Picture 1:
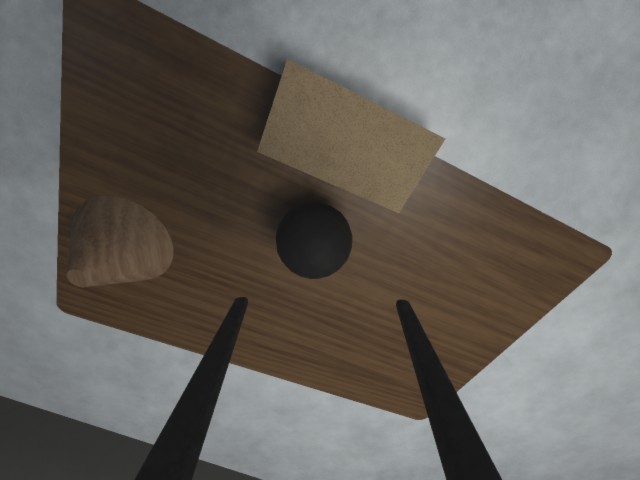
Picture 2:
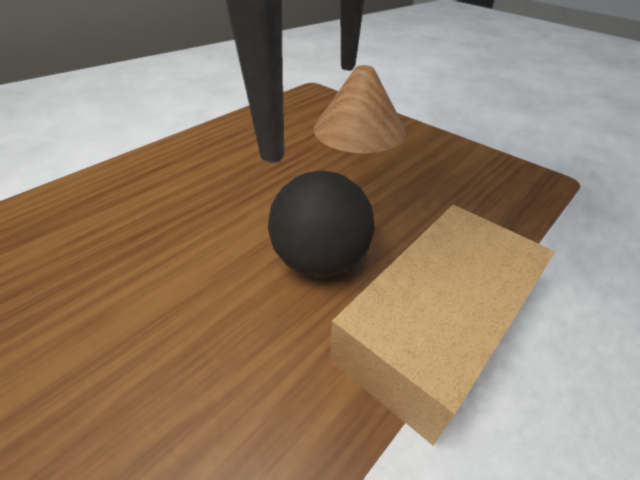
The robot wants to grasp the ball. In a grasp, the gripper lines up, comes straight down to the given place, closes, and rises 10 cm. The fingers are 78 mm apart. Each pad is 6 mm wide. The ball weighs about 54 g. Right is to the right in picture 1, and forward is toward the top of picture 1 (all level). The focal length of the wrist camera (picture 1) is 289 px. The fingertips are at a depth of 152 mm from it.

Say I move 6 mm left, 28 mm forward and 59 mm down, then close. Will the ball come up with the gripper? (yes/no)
no

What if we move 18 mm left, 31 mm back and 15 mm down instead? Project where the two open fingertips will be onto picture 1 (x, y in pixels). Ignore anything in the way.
[230, 323] and [355, 325]

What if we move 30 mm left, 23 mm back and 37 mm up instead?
[170, 392] and [341, 396]

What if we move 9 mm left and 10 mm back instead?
[234, 315] and [377, 317]
